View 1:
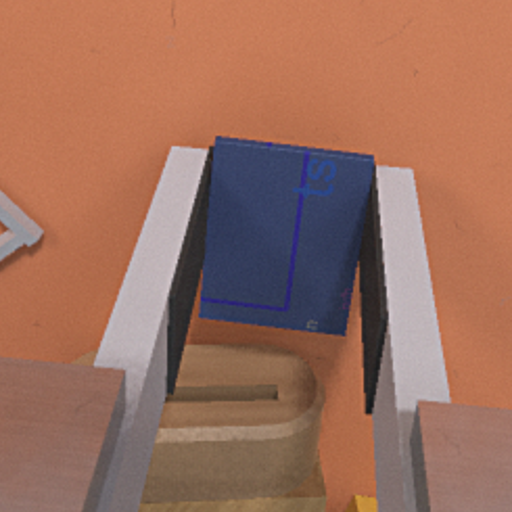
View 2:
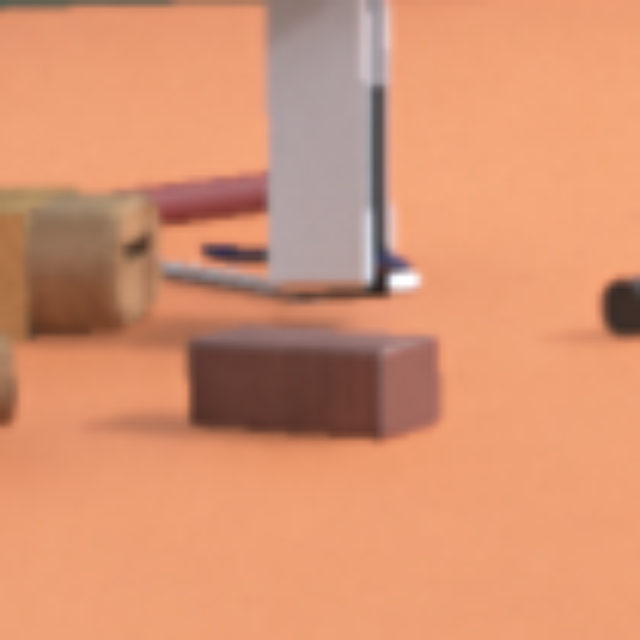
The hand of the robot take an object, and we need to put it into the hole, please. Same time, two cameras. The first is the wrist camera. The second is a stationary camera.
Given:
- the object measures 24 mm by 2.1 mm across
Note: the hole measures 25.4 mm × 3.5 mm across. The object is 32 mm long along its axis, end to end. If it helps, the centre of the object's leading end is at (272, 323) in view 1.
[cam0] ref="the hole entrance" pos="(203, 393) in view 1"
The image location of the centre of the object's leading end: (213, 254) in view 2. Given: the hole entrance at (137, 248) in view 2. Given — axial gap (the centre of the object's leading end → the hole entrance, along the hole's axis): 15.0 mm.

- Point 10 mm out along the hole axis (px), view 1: (205, 348)
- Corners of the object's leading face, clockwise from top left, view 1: (200, 310), (344, 329), (345, 337), (198, 318)
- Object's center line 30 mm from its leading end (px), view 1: (293, 159)
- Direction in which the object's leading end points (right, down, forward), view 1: [-0.11, 0.93, 0.35]
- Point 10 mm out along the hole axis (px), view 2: (194, 248)
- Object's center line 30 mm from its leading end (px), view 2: (390, 263)
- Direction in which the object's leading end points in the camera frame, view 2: [-0.95, -0.06, 0.30]
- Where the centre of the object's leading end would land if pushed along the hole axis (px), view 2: (125, 255)
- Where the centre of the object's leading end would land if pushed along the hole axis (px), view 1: (265, 392)
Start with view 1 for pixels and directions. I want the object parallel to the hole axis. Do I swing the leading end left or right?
Right
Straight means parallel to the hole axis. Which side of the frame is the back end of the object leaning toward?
Right
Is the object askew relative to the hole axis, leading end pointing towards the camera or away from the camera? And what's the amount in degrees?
Towards, 4 degrees
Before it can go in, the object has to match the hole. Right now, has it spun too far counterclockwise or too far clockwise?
clockwise
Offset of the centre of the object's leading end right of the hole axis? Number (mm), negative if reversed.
10.5
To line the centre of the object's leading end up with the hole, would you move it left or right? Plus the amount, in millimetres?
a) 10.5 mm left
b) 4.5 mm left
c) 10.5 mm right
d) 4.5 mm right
a
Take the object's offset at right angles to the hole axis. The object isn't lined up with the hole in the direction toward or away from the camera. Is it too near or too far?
Too far
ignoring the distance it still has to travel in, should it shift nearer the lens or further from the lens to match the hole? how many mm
nearer the lens, 1.2 mm
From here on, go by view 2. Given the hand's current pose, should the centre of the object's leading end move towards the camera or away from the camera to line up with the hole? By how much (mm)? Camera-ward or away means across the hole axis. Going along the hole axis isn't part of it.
Away, 10.5 mm
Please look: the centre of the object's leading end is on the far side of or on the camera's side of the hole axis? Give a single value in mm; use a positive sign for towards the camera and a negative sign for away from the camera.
10.5
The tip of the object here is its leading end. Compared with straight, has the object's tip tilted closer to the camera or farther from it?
Farther from the camera.
